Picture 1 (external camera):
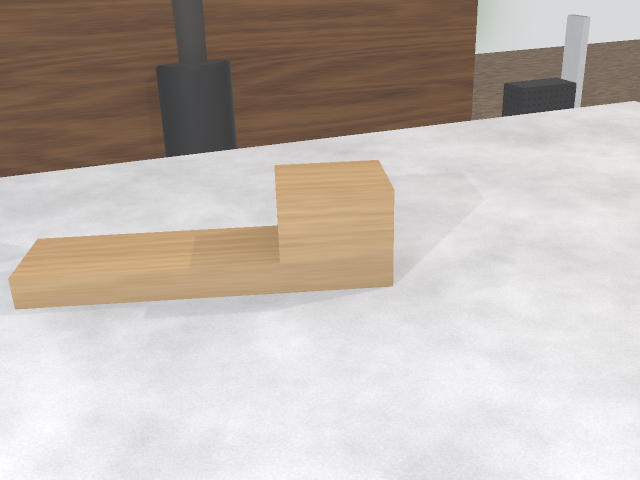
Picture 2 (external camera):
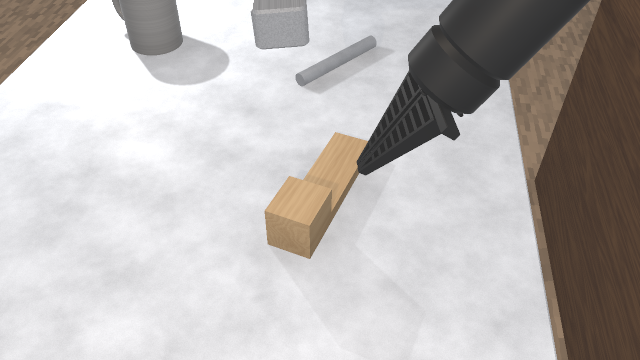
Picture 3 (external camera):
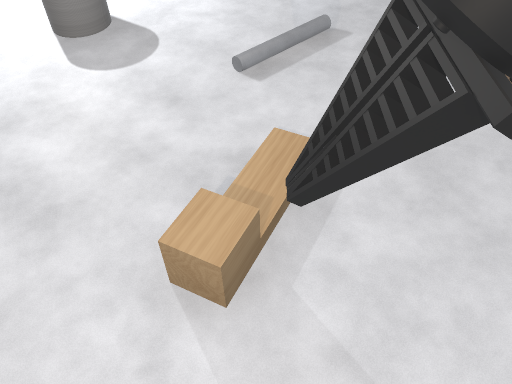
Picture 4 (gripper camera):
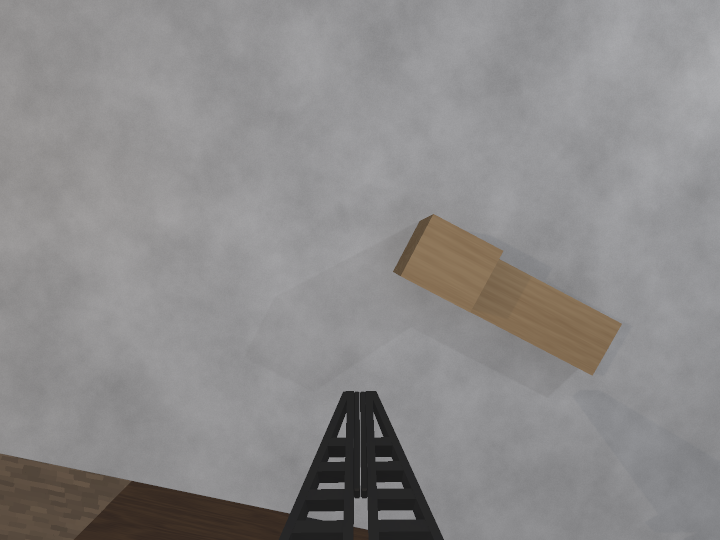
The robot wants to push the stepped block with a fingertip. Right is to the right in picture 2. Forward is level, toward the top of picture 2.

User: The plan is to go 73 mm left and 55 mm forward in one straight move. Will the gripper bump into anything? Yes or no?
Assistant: No
